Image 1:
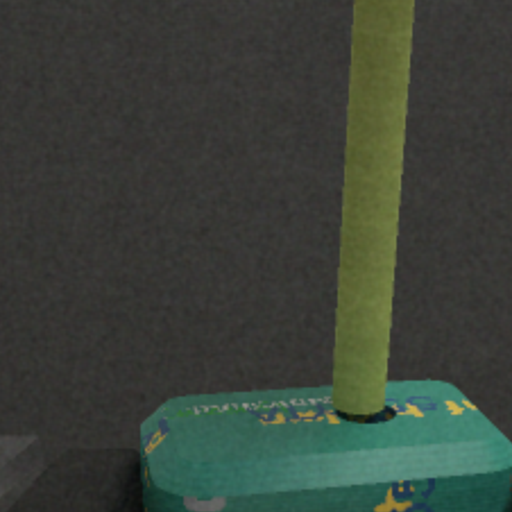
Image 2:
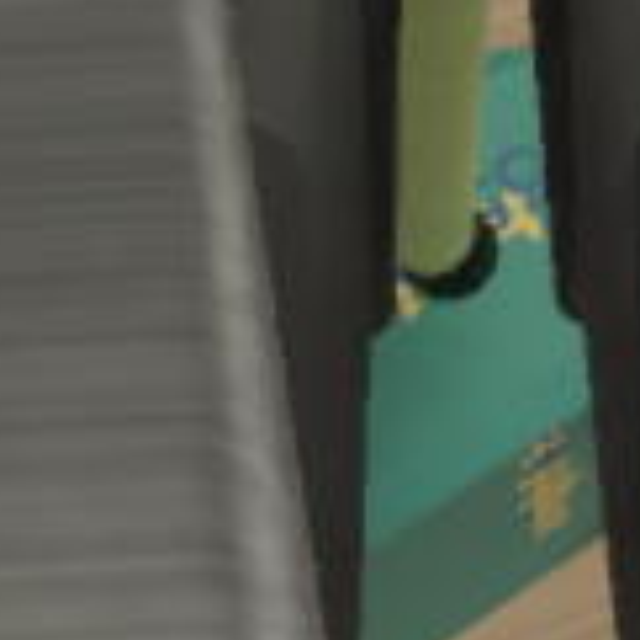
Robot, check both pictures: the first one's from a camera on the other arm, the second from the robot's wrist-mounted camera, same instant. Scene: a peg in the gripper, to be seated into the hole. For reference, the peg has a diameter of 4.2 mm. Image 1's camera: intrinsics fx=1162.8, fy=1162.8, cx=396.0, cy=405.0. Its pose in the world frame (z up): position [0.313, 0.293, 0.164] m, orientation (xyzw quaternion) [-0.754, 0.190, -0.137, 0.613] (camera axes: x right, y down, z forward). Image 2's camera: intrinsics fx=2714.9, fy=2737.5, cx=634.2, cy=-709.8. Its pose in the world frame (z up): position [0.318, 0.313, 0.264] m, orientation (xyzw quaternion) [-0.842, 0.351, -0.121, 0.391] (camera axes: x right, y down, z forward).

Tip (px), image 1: (357, 404)
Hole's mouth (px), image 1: (366, 412)
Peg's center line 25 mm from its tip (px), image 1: (379, 78)
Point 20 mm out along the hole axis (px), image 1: (373, 153)
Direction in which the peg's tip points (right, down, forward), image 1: [-0.07, 0.92, 0.37]
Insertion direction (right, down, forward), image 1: [-0.04, 0.94, 0.35]
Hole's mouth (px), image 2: (449, 251)
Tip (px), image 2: (429, 230)
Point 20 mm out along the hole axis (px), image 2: (439, 63)
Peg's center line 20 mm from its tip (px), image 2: (437, 46)
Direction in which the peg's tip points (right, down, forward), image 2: [-0.07, 0.65, 0.76]
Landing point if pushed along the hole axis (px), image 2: (429, 232)
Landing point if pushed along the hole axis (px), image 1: (357, 407)
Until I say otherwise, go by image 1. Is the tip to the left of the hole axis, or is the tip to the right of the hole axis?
Left
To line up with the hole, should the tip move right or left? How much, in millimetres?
Right, 0.7 mm
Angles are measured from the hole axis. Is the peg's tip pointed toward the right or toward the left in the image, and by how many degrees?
Toward the left, 2°
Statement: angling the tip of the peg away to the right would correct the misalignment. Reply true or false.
true
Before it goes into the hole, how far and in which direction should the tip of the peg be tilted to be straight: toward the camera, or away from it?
2° toward the camera
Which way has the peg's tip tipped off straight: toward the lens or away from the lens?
Away from the lens, by 2°.
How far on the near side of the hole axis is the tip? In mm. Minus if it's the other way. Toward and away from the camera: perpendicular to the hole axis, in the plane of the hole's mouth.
-1.2
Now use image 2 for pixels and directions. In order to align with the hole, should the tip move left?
No
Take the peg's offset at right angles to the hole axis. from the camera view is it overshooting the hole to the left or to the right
to the left
